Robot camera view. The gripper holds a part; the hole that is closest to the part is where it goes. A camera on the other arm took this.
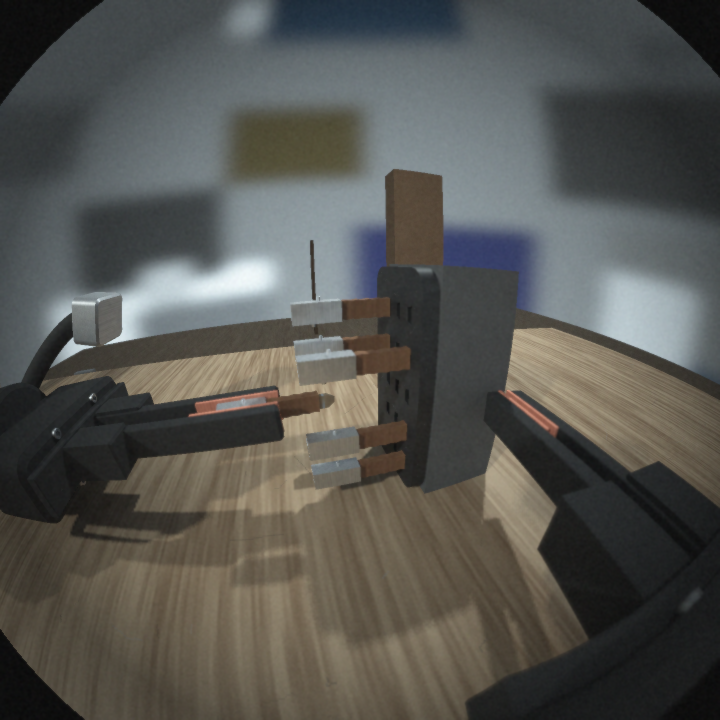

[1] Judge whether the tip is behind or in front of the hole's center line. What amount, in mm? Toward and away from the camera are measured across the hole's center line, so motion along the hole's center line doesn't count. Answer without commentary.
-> 1.9 mm behind
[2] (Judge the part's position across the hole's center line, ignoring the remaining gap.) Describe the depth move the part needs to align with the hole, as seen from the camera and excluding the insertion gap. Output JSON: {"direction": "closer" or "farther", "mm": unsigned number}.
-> {"direction": "closer", "mm": 1.9}
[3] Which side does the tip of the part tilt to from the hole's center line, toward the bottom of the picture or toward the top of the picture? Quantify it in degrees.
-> 2° up
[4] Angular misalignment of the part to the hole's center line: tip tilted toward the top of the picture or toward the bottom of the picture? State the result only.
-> up
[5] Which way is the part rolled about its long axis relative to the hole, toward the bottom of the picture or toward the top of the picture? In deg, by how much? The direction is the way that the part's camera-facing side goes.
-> Hard to tell from this view: probably between 17° up and 16° down. I'd look again from closer, or from another side.
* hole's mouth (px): (396, 385)
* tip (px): (334, 398)
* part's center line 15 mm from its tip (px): (298, 404)
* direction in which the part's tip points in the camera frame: [0.92, -0.14, 0.37]
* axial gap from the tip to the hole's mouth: 27.2 mm
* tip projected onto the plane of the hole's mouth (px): (395, 389)
